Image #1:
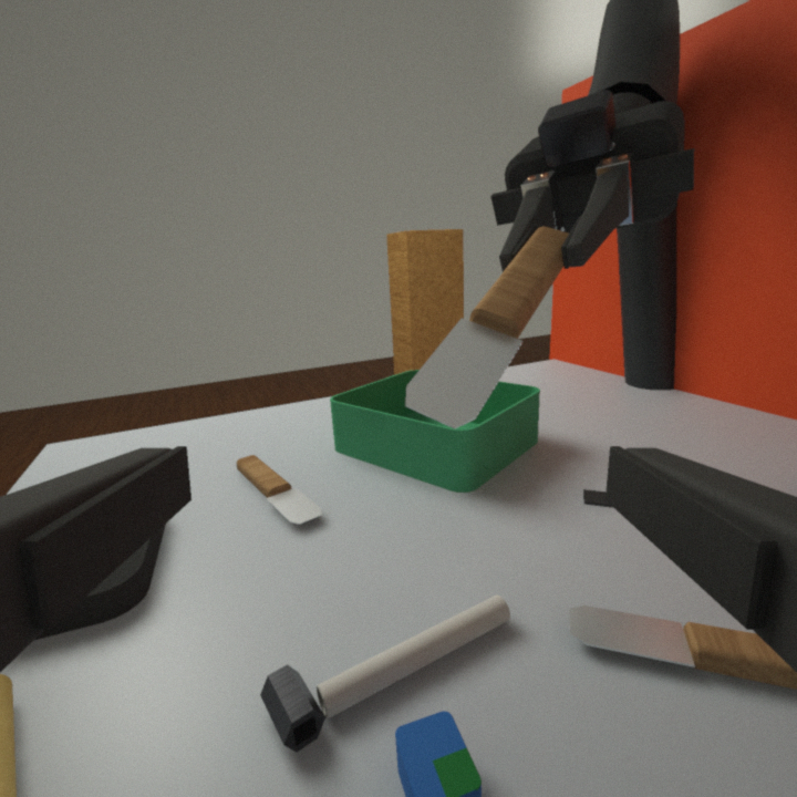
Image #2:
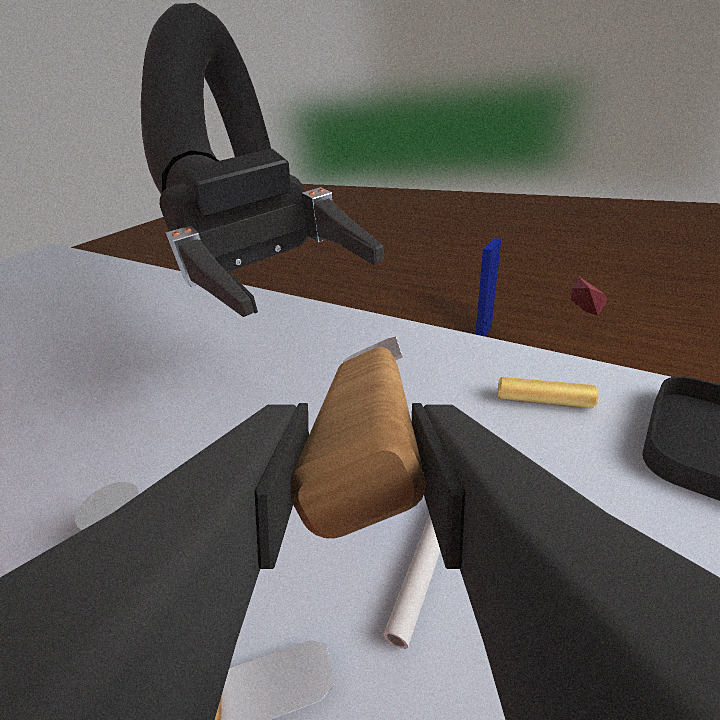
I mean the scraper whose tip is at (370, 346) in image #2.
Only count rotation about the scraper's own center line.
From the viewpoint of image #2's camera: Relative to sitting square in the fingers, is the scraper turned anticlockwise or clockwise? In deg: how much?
anticlockwise, 25 degrees
